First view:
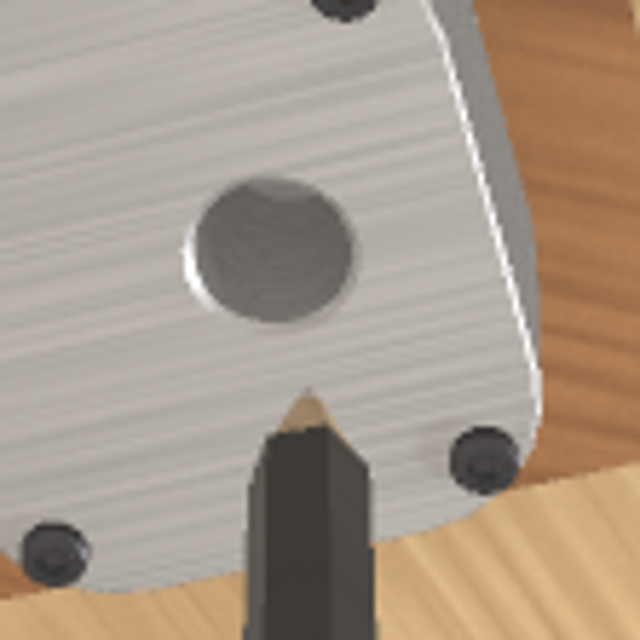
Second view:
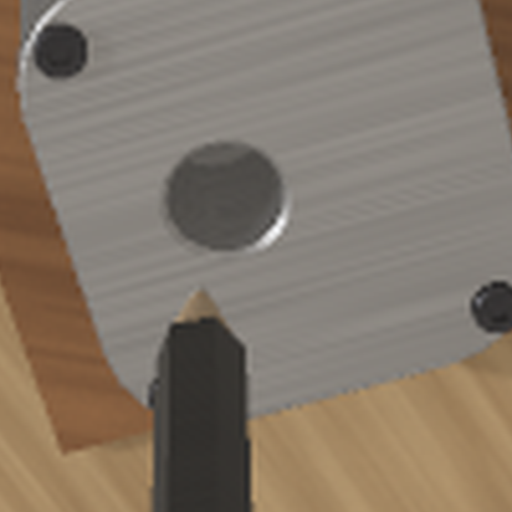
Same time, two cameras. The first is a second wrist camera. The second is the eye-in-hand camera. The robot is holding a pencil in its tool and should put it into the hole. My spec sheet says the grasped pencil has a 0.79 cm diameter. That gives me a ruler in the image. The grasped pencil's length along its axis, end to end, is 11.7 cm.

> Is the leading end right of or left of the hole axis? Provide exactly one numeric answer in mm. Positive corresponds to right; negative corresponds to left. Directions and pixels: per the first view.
4
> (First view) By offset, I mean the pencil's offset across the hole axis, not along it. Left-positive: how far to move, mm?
4 mm
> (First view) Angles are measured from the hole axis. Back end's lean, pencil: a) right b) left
a
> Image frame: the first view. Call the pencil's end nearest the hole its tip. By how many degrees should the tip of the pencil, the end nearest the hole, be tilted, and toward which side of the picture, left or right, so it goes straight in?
3° to the right
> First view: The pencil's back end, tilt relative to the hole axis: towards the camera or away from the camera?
Towards
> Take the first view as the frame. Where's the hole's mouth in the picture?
(271,256)
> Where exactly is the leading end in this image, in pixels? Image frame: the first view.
(308,392)
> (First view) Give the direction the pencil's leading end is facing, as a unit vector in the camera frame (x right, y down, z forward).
[0.00, -0.47, 0.88]
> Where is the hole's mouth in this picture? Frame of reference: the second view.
(226,201)
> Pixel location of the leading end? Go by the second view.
(200,288)
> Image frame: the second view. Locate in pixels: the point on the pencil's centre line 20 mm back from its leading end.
(201,404)
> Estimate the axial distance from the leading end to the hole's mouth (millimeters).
19
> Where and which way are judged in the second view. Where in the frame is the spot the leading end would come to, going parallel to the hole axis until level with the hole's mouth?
(189,198)
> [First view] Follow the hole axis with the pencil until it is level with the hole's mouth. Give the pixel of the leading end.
(321,262)
